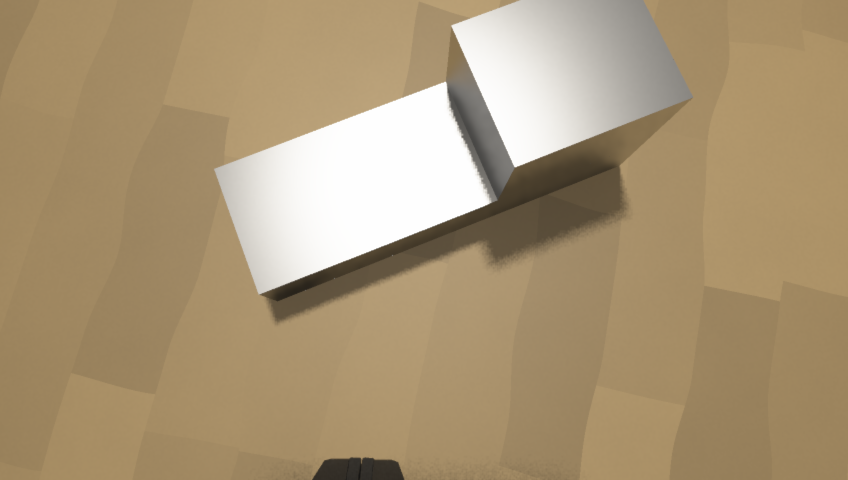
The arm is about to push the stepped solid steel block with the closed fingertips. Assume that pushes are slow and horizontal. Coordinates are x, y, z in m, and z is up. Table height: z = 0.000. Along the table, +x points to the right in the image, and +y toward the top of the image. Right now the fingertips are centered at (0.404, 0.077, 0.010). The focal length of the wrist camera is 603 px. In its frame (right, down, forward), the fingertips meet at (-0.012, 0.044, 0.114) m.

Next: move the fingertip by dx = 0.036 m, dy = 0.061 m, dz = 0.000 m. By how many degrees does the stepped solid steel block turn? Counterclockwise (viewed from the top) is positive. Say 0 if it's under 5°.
9

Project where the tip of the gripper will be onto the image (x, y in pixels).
(541, 163)

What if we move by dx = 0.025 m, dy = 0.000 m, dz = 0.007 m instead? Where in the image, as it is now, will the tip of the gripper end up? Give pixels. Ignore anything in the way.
(497, 479)
